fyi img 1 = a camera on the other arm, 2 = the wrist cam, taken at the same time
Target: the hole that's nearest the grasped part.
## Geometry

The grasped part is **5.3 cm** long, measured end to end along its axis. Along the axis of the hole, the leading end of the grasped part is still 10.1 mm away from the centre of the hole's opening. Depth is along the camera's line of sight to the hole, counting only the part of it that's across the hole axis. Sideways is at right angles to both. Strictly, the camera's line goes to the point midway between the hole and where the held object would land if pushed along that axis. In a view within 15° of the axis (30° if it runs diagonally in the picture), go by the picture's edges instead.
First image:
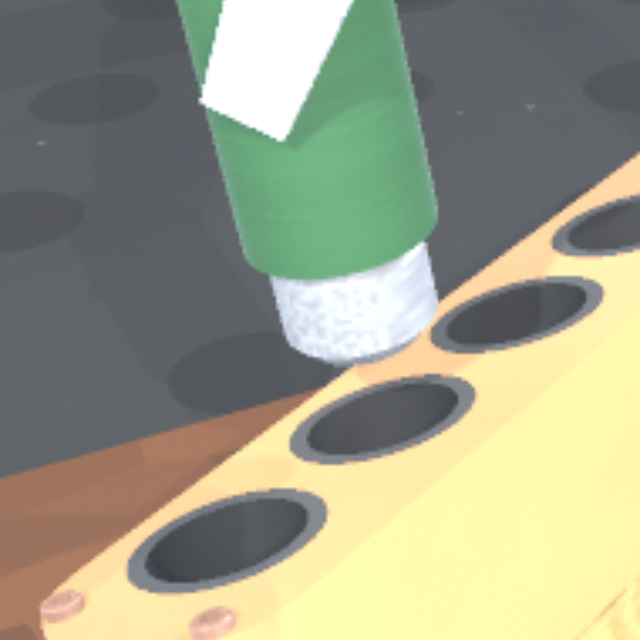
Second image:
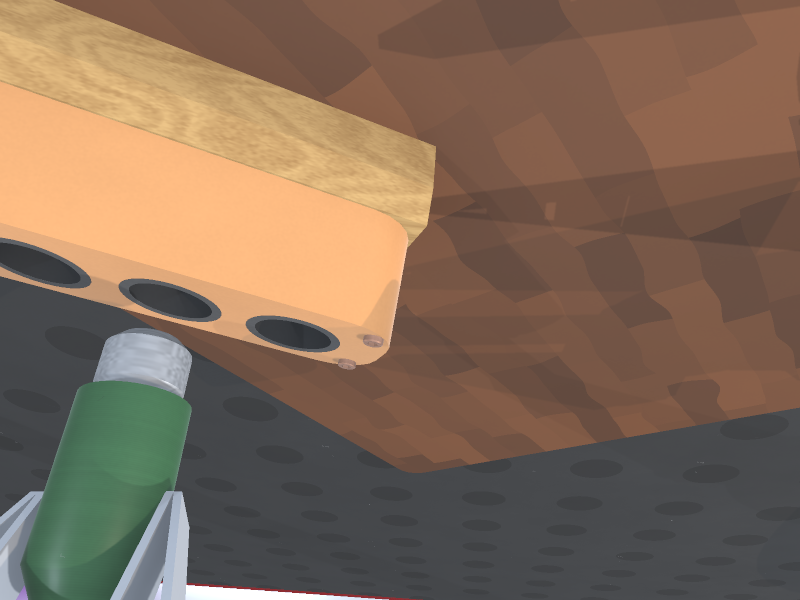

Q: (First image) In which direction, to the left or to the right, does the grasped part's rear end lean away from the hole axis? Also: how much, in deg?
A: 4° right

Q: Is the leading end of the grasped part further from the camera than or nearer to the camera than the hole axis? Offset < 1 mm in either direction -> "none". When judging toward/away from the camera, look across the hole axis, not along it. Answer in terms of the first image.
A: none

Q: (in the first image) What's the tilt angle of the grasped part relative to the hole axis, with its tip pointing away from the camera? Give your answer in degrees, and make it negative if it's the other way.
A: +10

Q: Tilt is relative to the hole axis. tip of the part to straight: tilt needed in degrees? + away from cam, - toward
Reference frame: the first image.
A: -10°
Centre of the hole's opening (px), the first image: (382, 418)
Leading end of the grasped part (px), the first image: (366, 336)
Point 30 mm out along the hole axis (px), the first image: (306, 177)
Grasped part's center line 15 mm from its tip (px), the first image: (338, 221)
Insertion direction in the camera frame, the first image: [0.25, 0.88, 0.41]
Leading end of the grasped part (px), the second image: (152, 341)
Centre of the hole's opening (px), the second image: (171, 301)
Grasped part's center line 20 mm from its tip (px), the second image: (128, 430)
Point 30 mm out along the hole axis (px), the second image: (125, 433)
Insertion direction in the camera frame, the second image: [0.16, -0.90, 0.40]
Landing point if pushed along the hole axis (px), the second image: (167, 299)
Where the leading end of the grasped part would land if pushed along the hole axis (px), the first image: (390, 415)
